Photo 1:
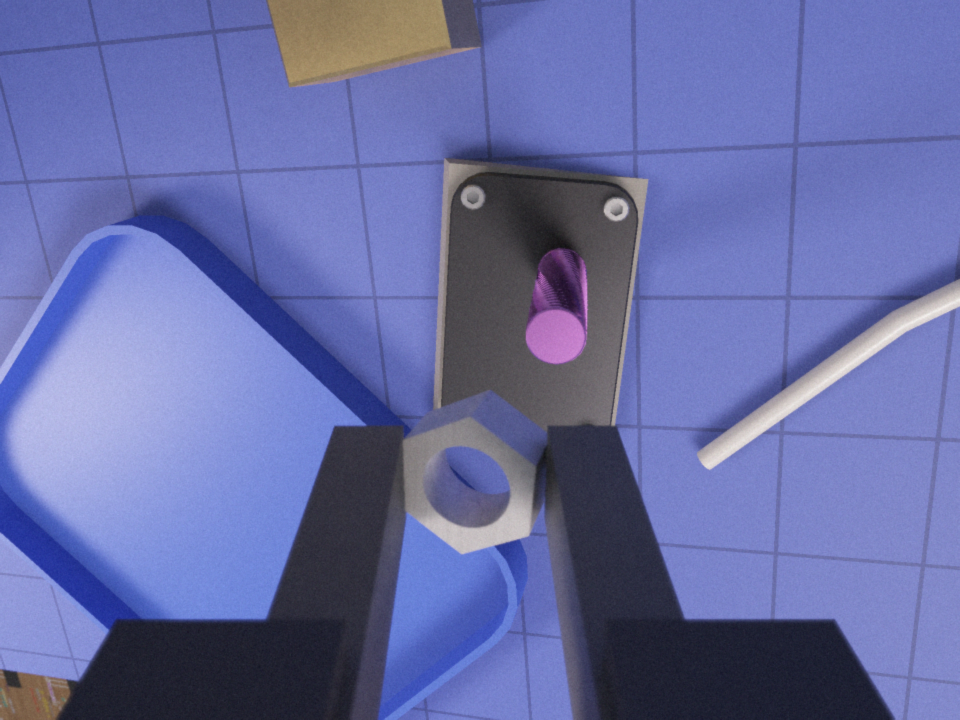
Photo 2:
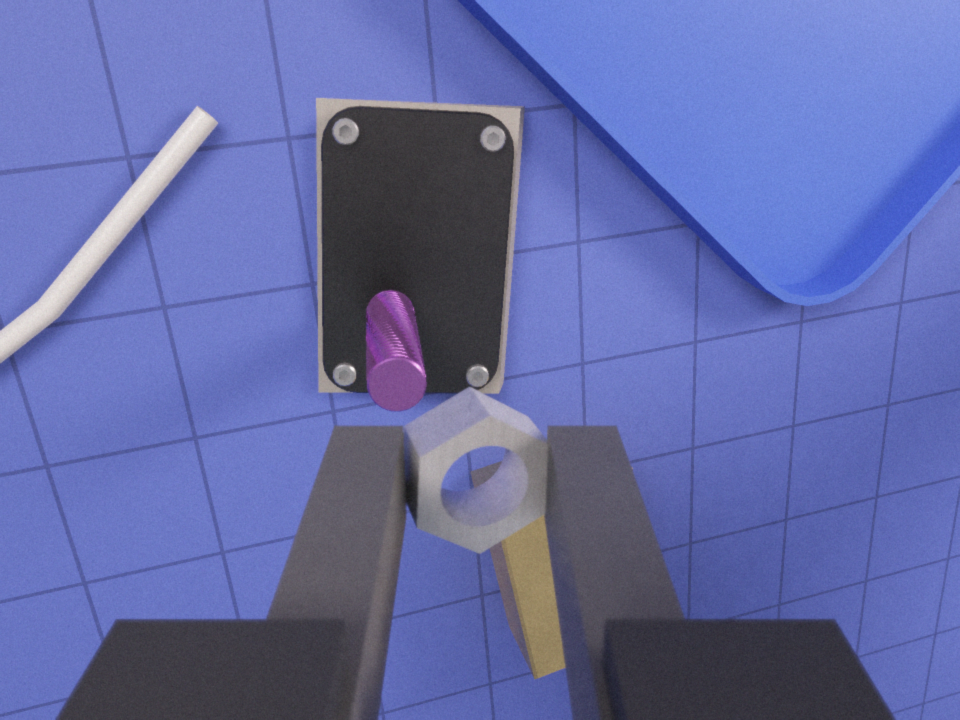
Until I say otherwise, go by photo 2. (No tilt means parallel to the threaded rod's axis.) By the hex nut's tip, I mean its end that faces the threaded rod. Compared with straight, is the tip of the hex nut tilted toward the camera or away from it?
The tip is tilted 2.2° toward the camera.
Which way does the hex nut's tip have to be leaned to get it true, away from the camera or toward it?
Away
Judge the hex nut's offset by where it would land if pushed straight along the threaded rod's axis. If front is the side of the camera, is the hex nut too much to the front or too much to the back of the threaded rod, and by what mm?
Too much to the front, 4.0 mm.
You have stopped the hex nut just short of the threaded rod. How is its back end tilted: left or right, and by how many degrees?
Right, 9.7°
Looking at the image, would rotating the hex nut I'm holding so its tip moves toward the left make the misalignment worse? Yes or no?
Yes
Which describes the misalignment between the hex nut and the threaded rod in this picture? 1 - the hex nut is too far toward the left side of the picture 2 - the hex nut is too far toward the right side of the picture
2
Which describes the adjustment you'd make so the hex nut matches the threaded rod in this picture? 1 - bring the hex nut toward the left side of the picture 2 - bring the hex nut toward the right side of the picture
1
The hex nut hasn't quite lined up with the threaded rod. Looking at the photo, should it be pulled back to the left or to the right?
It should be pulled back to the left.
